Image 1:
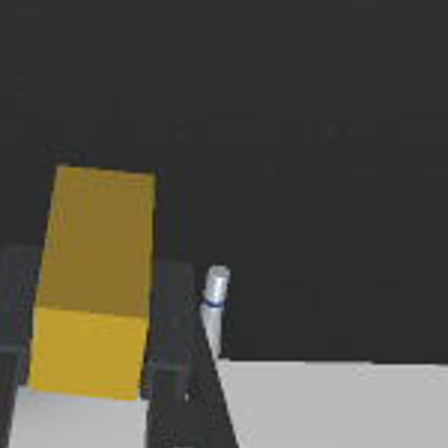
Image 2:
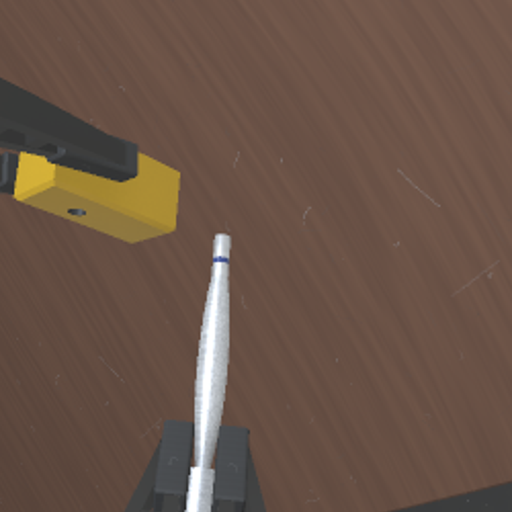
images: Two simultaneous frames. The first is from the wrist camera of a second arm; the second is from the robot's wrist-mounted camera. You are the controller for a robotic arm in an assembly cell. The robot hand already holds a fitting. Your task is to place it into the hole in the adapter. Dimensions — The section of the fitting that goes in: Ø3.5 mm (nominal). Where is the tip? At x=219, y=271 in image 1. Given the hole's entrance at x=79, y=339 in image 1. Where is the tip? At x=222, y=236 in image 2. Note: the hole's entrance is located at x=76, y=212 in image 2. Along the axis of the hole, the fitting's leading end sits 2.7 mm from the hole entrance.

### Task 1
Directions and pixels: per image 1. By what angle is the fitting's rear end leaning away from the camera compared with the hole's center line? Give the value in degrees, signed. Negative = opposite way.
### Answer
0

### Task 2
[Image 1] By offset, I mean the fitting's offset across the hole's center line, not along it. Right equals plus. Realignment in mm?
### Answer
-20.2 mm

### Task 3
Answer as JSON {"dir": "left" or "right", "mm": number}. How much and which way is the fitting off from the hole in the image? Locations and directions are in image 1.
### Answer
{"dir": "right", "mm": 20.2}

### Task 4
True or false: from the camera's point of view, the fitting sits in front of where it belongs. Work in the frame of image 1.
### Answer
False
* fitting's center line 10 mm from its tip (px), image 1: x=210, y=317
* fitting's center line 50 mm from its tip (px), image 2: x=203, y=461
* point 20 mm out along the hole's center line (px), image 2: x=66, y=296
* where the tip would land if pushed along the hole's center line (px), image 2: x=223, y=225
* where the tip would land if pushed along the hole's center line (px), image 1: x=221, y=258
